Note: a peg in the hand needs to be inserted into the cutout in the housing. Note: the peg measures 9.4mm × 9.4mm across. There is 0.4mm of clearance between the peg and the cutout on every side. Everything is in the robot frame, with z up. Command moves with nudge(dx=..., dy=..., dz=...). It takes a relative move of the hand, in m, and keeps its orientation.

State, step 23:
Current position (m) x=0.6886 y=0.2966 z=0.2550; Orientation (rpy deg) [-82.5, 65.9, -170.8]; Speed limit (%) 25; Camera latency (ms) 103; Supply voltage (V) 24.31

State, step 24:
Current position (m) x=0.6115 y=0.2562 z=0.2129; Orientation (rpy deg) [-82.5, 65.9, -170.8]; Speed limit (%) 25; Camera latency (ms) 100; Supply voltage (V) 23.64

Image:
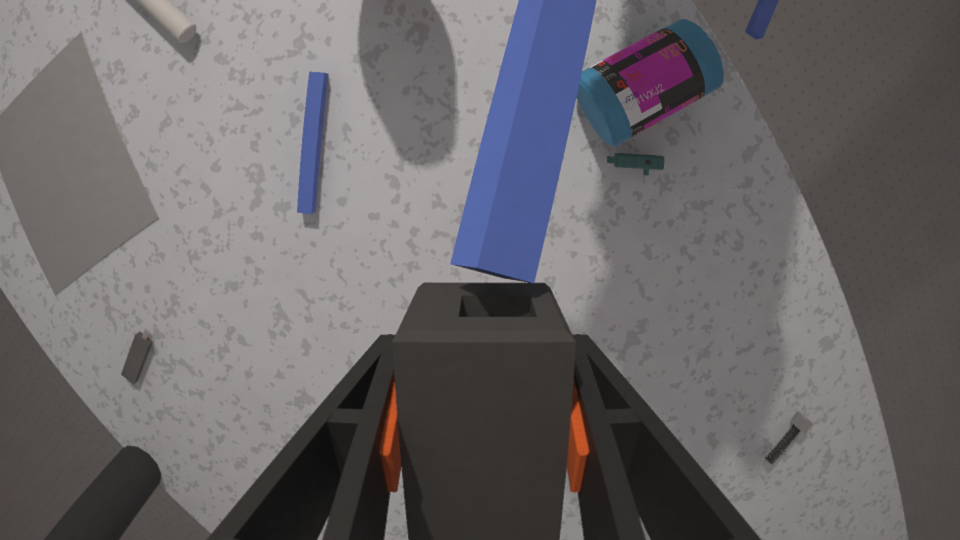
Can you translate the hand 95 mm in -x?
nudge(dx=-0.0950, dy=0.0000, dz=0.0000)
